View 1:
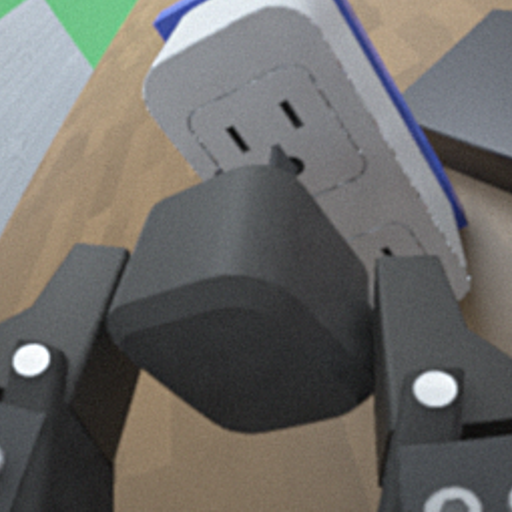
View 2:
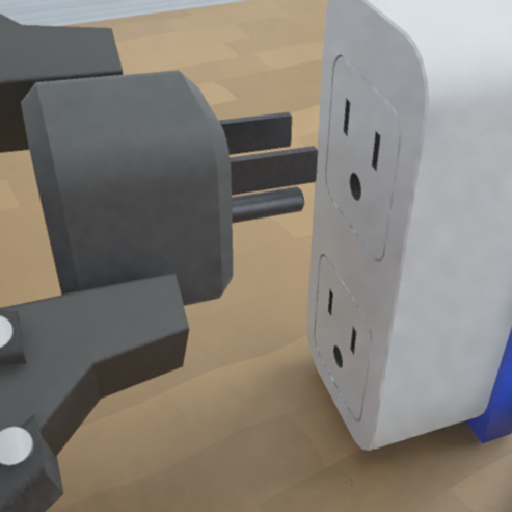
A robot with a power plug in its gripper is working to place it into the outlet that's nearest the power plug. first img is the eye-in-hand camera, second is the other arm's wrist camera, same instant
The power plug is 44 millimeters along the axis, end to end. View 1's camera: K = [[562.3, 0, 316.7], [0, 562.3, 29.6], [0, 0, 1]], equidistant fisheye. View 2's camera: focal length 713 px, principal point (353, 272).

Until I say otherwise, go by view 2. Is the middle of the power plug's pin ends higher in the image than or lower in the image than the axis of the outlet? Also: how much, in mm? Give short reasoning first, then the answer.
Leading end at (302, 171), outlet at (358, 159)
Gap along the axis ≈ 9.9 mm
Pushed straight in, it lands at (352, 163)
Its miss has a component of 3.6 px down in the image
Scale that way ≈ 5.51 px/mm
Offset = 3.6 / 5.51 = 0.7 mm
=> 0.7 mm lower
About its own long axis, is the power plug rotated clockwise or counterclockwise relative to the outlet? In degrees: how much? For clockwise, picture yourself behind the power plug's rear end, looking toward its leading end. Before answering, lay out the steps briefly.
Across its leading end, its midline runs from (300, 209) to (304, 130)
Matched to the outlet, that would run from (300, 208) to (304, 130)
So it's rolled about 0°
=> 0°
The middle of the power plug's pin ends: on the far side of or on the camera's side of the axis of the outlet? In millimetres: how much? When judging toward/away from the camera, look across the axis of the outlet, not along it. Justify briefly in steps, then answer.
View 2: leading end at (302, 171), outlet at (358, 159)
View 1: leading end at (269, 187), outlet at (277, 146)
Let g be the gap along the axis, d the offset away from view 2's camera, and s the offset downward in view 2
s ≈ 0.6 mm
In view 2 it looks 10.3 mm out along the axis: 0.92 g + 0.39 d = 10.3
In view 1 it looks 8.2 mm out along the axis: 0.57 g + 0.78 d + 0.27 s = 8.2
Solving: g = 9.9 mm, d = 3.1 mm
=> 3.1 mm to the far side
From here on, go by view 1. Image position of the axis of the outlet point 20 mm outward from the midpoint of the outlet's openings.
(268, 209)
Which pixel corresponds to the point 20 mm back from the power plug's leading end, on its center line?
(258, 261)
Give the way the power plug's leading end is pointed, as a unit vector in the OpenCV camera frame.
[0.02, -0.38, 0.92]
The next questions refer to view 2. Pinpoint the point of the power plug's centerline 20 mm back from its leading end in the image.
(192, 187)
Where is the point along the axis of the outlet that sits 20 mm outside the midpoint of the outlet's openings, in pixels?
(252, 174)
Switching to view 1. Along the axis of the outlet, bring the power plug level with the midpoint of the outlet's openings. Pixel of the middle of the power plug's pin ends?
(274, 157)
